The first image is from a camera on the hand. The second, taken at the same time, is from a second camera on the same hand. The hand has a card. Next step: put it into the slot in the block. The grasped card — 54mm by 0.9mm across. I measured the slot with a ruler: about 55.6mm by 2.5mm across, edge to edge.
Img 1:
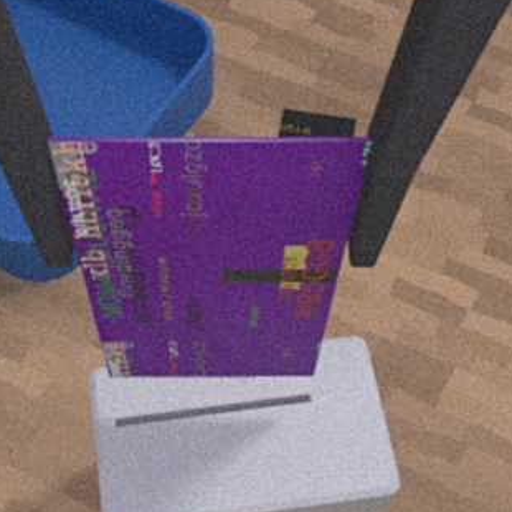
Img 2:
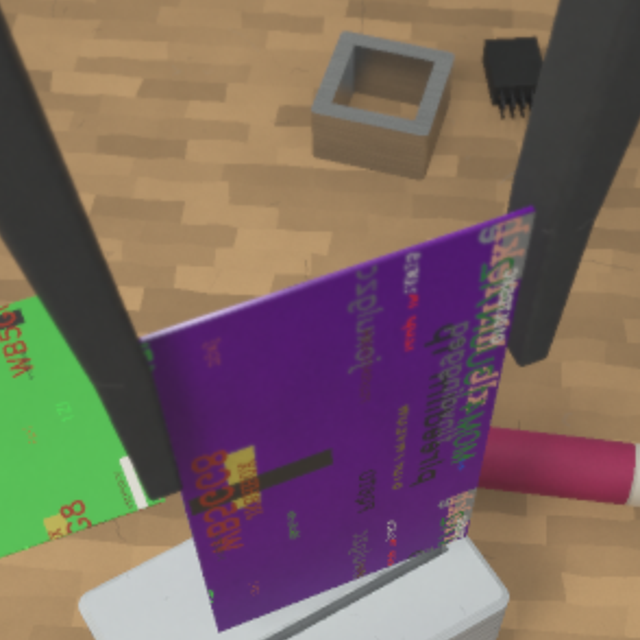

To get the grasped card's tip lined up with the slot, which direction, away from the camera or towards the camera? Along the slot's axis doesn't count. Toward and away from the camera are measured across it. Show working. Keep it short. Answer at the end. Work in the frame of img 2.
Img 2: tip at (344, 582), slot at (337, 604)
Img 1: tip at (211, 376), slot at (213, 409)
Let g be the gap along the axis, d the offset away from img 2's camera, and s the offset to the right in img 2
s ≈ 1.4 mm
In img 2 it looks 4.3 mm out along the axis: 0.43 g + 0.9 d - 0.01 s = 4.3
In img 1 it looks 8.8 mm out along the axis: 0.42 g - 0.84 d + 0.35 s = 8.8
Solving: g = 15.0 mm, d = -2.4 mm
=> Away
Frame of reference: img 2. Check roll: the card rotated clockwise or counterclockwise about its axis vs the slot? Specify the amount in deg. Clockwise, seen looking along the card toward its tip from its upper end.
Clockwise, 8°
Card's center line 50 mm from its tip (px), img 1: (211, 265)
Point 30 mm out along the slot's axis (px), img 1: (213, 357)
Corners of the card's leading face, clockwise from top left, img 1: (115, 374), (308, 374), (308, 377), (114, 377)
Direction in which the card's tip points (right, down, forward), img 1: [-0.02, 0.38, 0.92]
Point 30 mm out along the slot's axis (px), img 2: (336, 534)
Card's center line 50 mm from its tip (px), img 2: (344, 437)
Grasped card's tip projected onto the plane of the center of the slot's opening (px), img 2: (344, 614)
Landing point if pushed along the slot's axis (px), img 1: (212, 400)
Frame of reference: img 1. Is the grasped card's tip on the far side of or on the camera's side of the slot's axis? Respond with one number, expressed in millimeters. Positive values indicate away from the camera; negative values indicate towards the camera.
+2.7
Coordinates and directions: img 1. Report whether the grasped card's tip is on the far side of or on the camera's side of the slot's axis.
Far side
